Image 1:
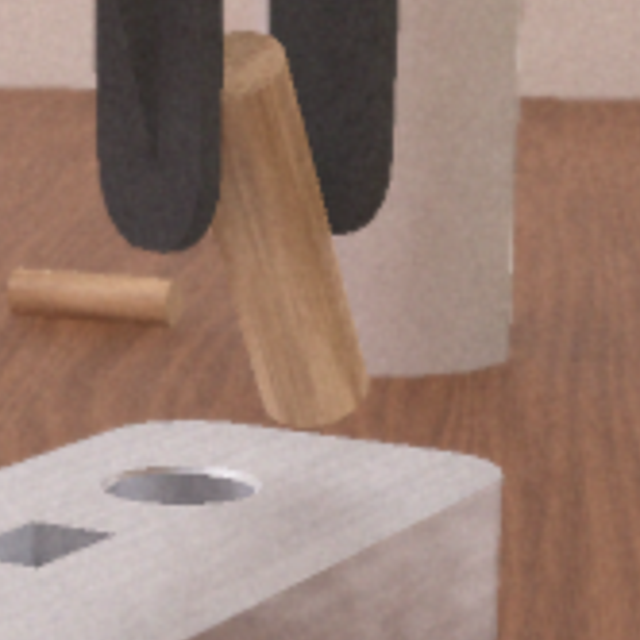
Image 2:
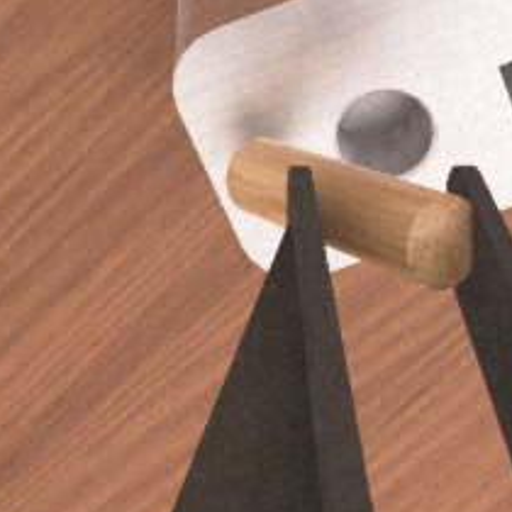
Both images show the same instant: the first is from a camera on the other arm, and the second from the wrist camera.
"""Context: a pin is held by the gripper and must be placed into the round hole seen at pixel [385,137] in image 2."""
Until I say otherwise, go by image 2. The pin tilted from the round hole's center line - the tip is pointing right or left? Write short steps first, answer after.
Tip at (258, 175)
30 mm back along its center line: (399, 226)
If it were straight, that would be at (271, 308)
The difference has a component of 141.5 px right
At about 8.95 px/mm, that's 141.5 / 8.95 = 15.8 mm
Its tail end leans asin(15.8 / 30) = 32° that way, so its tip points left
Answer: Left
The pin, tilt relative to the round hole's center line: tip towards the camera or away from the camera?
Away
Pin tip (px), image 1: (315, 389)
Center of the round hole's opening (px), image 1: (181, 484)
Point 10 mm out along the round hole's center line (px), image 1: (181, 376)
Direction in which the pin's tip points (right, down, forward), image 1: [0.22, 0.68, 0.69]
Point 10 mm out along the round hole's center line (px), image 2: (396, 172)
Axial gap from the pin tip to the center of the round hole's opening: 6.2 mm
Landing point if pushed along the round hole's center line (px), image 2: (256, 153)
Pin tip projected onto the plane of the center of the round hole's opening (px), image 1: (314, 453)
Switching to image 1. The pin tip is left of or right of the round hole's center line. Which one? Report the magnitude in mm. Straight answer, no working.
Right, 12.5 mm
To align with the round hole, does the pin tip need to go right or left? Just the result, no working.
Left
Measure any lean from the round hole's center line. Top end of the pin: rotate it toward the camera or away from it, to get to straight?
Away
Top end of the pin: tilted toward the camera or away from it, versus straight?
Toward
